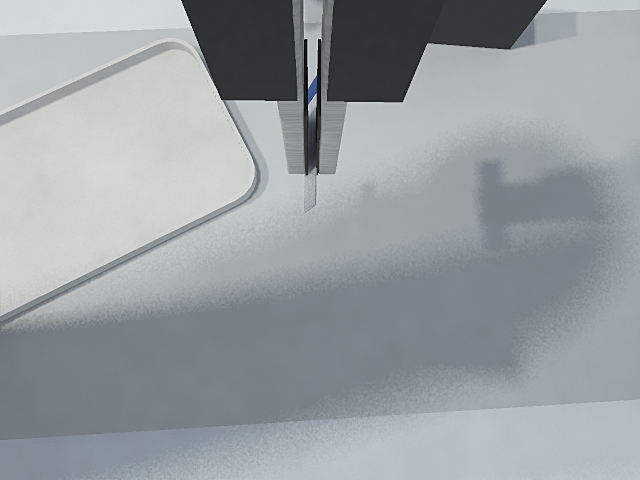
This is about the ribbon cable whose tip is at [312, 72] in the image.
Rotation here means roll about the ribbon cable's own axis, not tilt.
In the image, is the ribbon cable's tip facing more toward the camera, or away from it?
away
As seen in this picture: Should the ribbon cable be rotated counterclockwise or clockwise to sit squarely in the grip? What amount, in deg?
counterclockwise, 18°
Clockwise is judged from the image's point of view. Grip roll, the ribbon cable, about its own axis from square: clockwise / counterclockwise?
clockwise
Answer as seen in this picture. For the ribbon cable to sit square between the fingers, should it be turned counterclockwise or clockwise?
counterclockwise
